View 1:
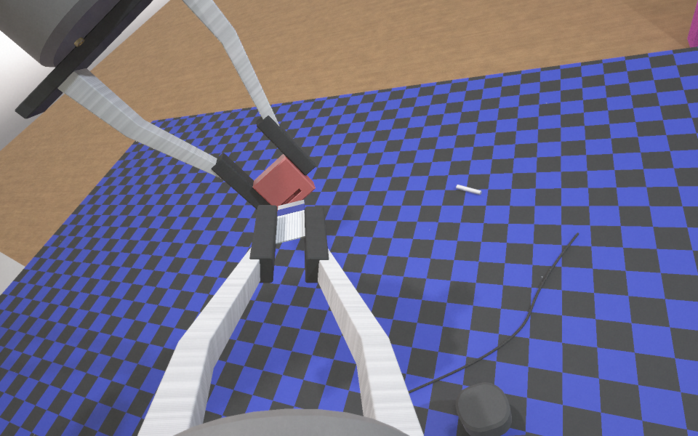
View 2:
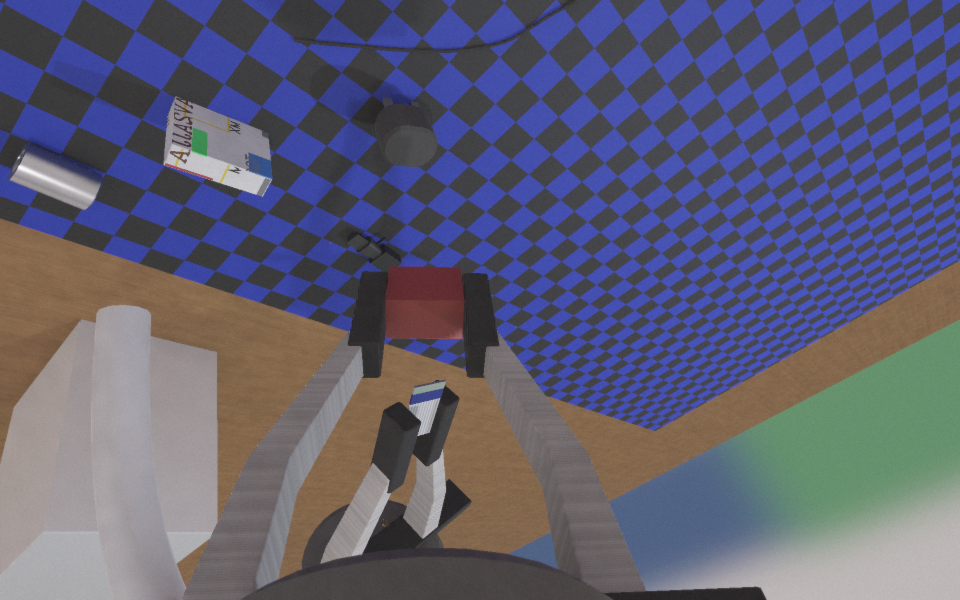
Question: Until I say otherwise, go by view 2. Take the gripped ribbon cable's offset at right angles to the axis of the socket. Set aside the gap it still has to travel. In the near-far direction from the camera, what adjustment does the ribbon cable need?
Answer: Move it farther from the camera.
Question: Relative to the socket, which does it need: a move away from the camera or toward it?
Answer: away
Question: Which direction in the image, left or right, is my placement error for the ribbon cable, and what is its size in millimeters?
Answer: Right, 4.1 mm
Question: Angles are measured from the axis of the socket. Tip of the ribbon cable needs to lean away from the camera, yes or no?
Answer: Yes
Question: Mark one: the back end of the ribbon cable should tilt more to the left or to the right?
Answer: right
